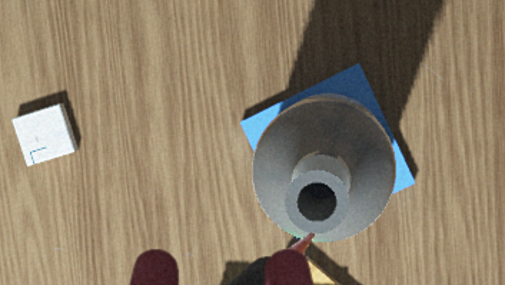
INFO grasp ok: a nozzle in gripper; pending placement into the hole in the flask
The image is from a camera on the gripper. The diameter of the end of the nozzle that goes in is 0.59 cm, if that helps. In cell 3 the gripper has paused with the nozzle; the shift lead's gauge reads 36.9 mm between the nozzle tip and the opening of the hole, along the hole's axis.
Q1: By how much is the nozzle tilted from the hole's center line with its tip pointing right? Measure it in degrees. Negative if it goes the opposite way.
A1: 8

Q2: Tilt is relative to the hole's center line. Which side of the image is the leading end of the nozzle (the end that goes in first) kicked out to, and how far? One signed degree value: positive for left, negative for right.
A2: -8°

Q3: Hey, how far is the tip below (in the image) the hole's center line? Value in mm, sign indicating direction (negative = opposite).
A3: 2.9
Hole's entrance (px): [316, 202]
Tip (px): [312, 234]
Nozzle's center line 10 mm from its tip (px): [305, 242]
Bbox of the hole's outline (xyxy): [297, 182, 336, 221]
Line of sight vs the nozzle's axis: 14°
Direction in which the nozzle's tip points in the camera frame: [0.26, -0.19, 0.95]
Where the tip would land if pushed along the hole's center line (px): [316, 212]
